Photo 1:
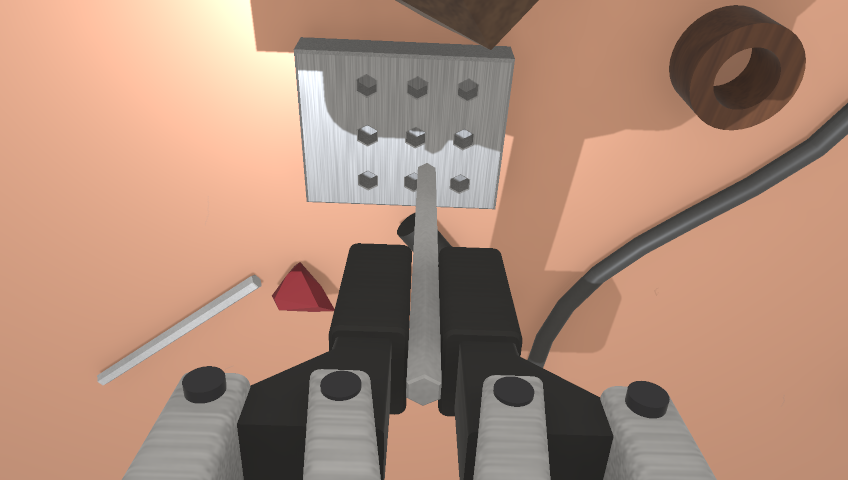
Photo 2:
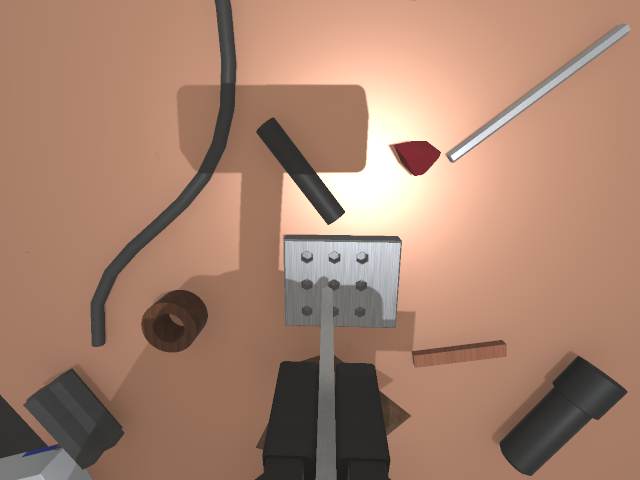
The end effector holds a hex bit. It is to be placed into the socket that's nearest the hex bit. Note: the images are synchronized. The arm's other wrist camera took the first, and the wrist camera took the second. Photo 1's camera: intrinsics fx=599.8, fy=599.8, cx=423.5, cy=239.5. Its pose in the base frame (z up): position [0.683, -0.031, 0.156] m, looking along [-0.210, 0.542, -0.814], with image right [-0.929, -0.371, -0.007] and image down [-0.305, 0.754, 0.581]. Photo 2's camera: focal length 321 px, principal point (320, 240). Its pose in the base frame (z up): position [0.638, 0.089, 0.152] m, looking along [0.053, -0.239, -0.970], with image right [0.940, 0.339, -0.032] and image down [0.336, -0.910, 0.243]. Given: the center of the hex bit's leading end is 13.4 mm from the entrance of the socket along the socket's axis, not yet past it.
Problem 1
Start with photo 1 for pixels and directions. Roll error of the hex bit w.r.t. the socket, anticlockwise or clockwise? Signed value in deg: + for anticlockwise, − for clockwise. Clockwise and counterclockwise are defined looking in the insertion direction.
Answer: 0

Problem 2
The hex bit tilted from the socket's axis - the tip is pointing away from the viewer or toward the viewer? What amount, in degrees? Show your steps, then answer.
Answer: If it were straight, the hex bit would be seen about 29° from end-on
It's seen about 20° from end-on
Its rear end leans 29 - 20 = 9° toward the viewer, so its tip points away from the viewer
Final answer: 9 deg away

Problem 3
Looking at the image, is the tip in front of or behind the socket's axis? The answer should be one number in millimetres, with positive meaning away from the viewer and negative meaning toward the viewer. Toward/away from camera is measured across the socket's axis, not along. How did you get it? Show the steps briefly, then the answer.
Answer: Photo 1: tip at (426, 172), socket at (415, 137)
Photo 2: tip at (327, 291), socket at (333, 285)
Let g be the gap along the axis, d the offset away from photo 1's camera, and s the offset to the right in photo 1
s ≈ 3.0 mm
In photo 1 it looks 8.3 mm out along the axis: 0.44 g + 0.9 d - 0.02 s = 8.3
In photo 2 it looks 2.3 mm out along the axis: 0.38 g - 0.93 d - 0.02 s = 2.3
Solving: g = 13.2 mm, d = 2.8 mm
Final answer: 2.8

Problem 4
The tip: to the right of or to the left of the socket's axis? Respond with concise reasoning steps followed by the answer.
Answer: Tip at (426, 172), socket at (415, 137)
Gap along the axis ≈ 13.4 mm
Pushed straight in, it lands at (426, 147)
Its miss has a component of 11.3 px to the right
Scale that way ≈ 3.75 px/mm
Offset = 11.3 / 3.75 = 3.0 mm
Final answer: Right

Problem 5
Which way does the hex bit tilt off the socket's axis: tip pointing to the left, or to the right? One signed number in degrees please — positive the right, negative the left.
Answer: 0

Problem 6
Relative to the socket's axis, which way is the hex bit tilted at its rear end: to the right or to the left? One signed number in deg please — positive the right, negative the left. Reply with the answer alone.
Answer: 0
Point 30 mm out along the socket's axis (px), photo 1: (413, 196)
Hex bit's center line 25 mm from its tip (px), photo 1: (426, 211)
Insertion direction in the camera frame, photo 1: [0.01, -0.58, 0.81]
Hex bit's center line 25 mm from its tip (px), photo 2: (327, 329)
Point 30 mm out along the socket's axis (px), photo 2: (334, 315)
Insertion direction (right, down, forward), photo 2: [0.03, -0.24, 0.97]
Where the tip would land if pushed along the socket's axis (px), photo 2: (327, 279)
